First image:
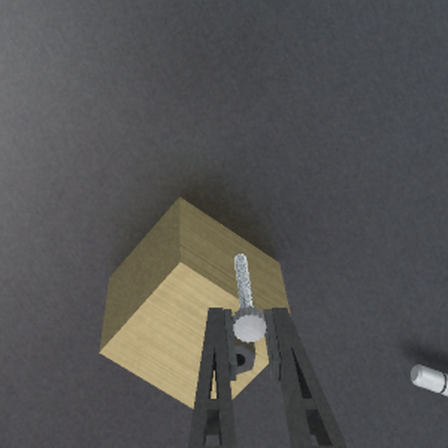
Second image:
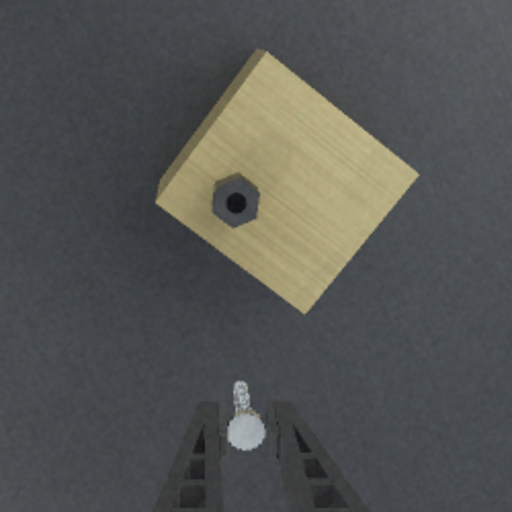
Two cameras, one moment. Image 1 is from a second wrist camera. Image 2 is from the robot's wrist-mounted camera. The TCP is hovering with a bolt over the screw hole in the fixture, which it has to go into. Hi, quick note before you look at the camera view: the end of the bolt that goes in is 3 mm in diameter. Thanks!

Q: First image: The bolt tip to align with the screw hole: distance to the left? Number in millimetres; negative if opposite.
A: 3.7

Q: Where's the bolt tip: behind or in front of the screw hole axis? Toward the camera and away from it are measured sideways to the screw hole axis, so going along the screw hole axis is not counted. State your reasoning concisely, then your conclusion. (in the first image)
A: Tip at (240, 258), screw hole at (237, 360)
Gap along the axis ≈ 6.7 mm
Pushed straight in, it lands at (238, 242)
Its miss has a component of 117.0 px toward the viewer
Scale that way ≈ 3.21 px/mm
Offset = 117.0 / 3.21 = 36.4 mm
=> in front

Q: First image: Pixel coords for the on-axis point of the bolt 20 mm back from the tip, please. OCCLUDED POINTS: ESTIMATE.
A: (248, 315)

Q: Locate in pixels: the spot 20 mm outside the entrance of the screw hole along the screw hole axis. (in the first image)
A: (244, 421)

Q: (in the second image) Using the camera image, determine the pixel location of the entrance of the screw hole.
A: (236, 203)

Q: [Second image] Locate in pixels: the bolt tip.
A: (240, 387)

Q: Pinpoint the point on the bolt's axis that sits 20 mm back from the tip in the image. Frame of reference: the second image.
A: (244, 423)

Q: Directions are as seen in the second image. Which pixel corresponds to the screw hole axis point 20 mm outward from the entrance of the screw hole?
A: (240, 221)

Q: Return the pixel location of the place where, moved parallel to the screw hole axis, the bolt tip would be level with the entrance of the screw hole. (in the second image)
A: (238, 377)
